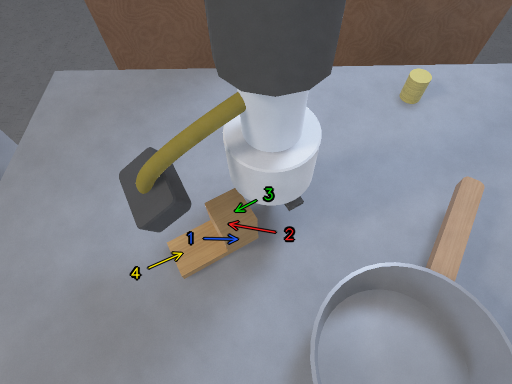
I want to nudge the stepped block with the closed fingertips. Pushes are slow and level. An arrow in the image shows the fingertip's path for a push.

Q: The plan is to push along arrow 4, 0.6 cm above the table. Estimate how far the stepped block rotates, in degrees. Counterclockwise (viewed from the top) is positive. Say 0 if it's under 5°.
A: 0
